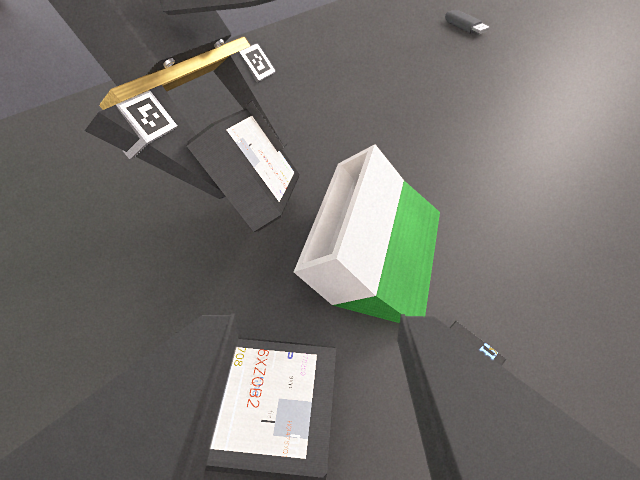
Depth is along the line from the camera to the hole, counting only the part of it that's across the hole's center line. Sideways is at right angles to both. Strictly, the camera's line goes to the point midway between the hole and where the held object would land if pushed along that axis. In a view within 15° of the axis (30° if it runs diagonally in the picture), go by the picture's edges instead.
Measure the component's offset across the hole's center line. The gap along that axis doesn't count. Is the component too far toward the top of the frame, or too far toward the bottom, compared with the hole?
Too far toward the bottom

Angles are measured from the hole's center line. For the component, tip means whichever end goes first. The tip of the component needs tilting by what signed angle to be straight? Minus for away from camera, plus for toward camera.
-9°

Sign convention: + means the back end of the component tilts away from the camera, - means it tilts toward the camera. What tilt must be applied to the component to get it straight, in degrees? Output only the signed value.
-9

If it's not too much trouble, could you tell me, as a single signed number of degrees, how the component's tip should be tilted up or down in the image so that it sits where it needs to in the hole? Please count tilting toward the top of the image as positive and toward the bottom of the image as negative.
+10°

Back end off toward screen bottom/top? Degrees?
Toward screen top, 10°

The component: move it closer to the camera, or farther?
Closer

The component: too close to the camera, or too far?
Too far

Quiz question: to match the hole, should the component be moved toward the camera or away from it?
Toward it
